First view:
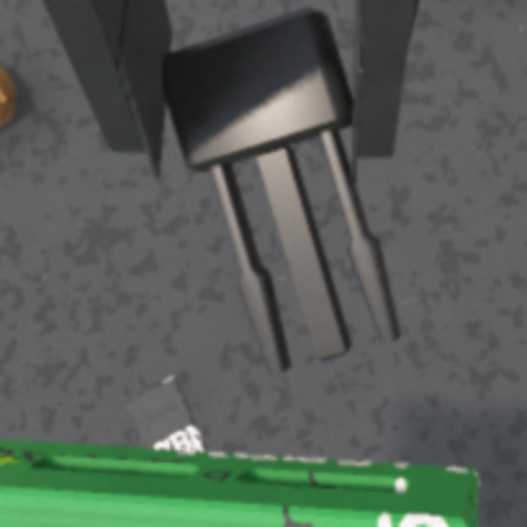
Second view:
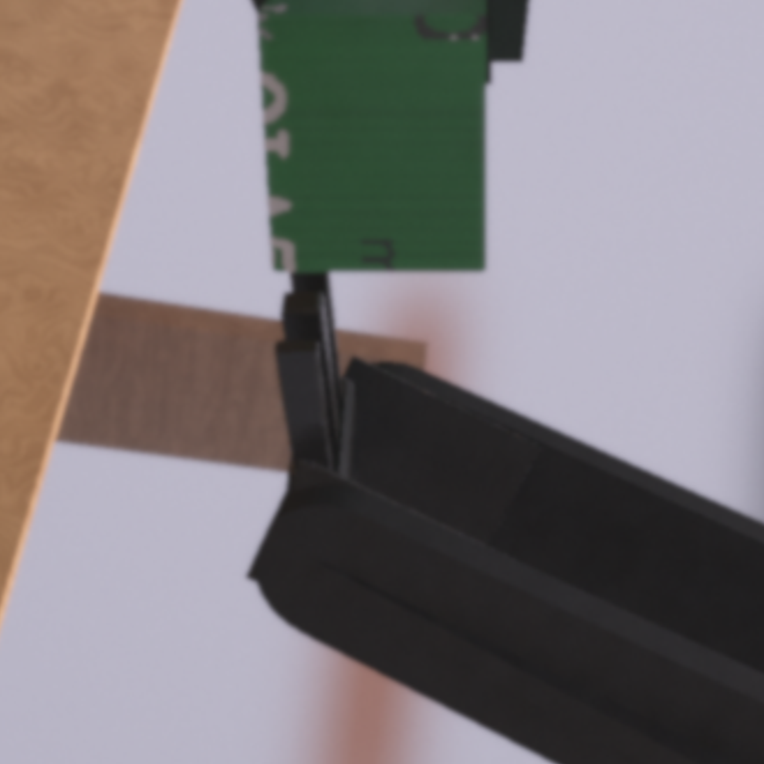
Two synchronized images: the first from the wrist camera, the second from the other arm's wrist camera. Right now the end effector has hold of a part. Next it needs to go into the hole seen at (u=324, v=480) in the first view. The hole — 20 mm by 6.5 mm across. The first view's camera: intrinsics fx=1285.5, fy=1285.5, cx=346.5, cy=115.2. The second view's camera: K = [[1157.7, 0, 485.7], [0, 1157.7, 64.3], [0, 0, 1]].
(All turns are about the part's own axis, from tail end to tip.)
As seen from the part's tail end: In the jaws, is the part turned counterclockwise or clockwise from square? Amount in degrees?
Clockwise, 11 deg
